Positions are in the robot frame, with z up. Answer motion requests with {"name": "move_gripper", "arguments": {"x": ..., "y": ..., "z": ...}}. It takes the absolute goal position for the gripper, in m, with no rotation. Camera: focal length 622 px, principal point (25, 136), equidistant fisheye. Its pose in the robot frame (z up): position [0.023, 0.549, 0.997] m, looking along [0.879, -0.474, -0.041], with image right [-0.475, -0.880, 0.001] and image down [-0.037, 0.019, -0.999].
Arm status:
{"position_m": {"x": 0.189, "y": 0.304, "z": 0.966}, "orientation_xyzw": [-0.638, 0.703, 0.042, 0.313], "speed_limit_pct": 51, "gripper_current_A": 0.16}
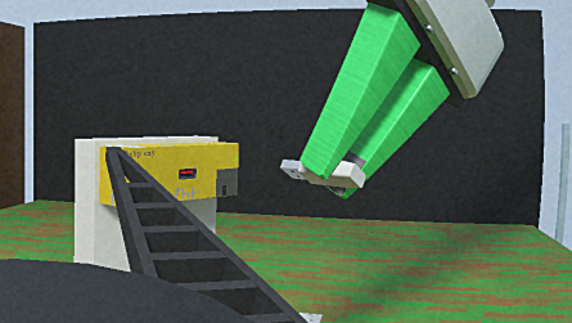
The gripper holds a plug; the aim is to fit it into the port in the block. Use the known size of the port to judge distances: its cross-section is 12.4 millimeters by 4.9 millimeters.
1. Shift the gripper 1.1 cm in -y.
{"name": "move_gripper", "arguments": {"x": 0.189, "y": 0.293, "z": 0.966}}
